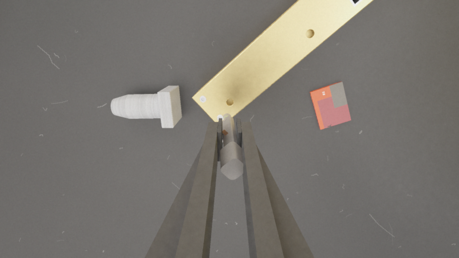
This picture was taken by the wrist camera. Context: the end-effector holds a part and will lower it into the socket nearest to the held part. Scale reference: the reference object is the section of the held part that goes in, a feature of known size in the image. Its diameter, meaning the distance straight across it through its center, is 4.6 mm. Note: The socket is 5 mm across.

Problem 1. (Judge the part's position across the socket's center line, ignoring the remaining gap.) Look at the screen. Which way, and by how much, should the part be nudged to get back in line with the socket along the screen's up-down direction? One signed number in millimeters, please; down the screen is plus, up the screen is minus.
-3.0 mm

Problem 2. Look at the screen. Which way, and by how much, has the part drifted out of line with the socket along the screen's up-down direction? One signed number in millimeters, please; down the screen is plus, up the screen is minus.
+3.0 mm

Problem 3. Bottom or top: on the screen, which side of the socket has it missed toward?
bottom

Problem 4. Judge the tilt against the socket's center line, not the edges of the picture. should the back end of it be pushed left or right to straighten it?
left

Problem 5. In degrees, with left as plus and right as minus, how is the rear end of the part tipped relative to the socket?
-7°

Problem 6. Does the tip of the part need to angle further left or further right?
Further right

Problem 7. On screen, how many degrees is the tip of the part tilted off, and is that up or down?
8°, up

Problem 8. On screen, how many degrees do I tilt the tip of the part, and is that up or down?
8°, down
